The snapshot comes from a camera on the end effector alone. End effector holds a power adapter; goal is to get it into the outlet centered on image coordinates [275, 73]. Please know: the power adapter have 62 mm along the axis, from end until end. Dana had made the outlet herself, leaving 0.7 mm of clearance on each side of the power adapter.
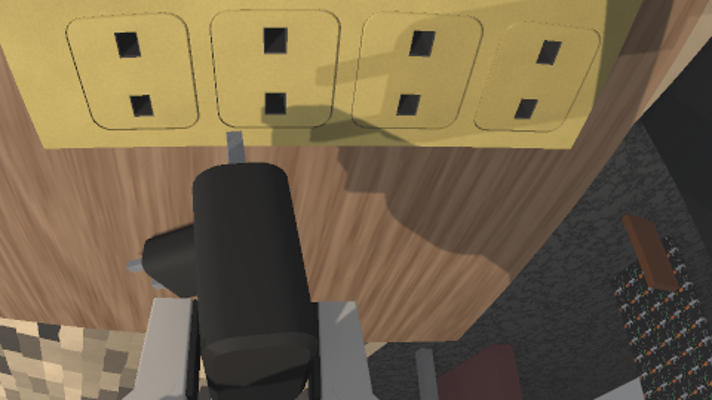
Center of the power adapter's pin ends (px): (234, 166)
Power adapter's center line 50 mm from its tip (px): (254, 333)
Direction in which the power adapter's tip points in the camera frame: [-0.10, -0.76, 0.64]
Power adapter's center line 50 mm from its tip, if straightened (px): (226, 335)
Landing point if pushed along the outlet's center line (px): (237, 125)

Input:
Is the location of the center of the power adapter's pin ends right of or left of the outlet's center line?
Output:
Left

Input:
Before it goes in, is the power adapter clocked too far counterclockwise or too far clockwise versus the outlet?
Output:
clockwise

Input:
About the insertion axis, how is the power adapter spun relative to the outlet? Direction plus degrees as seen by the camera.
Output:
CW 2°

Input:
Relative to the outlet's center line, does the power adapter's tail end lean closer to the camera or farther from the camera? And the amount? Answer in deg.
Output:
Closer, 1°

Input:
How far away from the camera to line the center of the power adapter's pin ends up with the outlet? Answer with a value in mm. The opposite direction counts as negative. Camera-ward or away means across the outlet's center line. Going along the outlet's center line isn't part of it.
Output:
-20

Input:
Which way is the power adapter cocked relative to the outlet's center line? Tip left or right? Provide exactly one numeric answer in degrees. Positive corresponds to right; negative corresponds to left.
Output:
-7

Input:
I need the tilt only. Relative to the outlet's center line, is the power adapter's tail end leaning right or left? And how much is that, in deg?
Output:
Right, 7°

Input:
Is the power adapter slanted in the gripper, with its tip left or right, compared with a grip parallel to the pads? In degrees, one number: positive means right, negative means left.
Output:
-7
